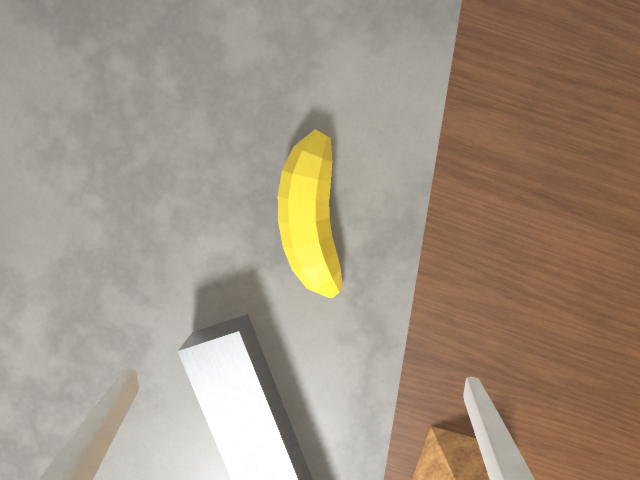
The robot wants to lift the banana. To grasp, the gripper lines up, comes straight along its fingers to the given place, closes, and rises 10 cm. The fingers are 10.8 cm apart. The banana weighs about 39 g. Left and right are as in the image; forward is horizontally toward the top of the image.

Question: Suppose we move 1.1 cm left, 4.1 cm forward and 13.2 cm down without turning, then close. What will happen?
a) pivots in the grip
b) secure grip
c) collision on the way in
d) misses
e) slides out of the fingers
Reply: b

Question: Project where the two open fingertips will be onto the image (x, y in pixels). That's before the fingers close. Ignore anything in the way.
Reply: (204, 207) and (389, 210)

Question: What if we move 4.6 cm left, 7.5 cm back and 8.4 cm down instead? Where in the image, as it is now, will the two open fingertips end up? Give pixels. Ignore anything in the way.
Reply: (124, 435) and (326, 441)

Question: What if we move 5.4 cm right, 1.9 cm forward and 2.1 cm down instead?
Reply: (302, 304) and (603, 311)

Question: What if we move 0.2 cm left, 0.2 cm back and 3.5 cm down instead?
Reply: (168, 344) and (437, 350)
